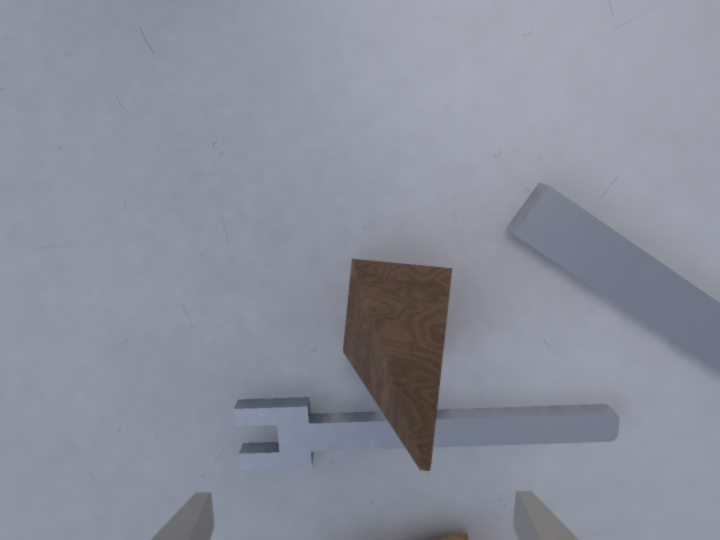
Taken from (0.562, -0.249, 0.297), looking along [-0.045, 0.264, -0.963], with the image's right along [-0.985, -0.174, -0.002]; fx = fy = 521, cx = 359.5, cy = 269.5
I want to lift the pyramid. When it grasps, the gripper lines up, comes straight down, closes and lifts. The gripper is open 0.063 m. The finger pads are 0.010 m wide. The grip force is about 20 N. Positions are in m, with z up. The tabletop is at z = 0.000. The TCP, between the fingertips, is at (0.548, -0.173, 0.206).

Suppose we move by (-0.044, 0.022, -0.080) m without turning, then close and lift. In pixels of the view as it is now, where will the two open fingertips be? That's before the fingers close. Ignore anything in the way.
(382, 422) and (552, 421)

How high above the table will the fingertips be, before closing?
0.126 m

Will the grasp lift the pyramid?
Yes
